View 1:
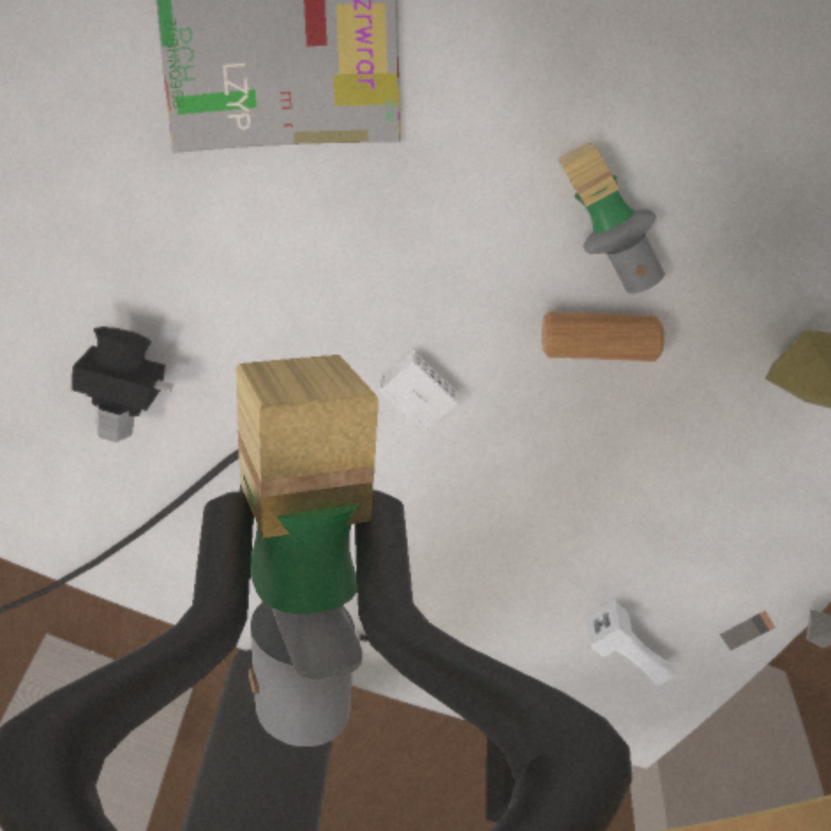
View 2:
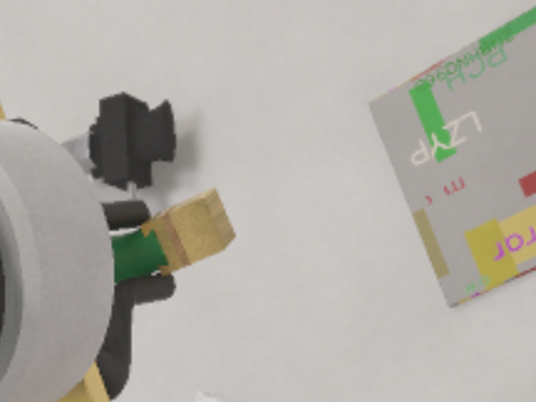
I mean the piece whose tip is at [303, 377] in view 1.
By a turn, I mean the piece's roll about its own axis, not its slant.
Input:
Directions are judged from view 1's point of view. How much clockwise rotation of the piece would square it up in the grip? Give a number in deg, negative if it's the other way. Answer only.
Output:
17

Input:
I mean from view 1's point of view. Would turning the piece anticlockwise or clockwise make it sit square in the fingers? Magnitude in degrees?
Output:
17° clockwise

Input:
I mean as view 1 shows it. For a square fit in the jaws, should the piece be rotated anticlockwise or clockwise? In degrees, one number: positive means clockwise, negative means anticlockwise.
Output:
17
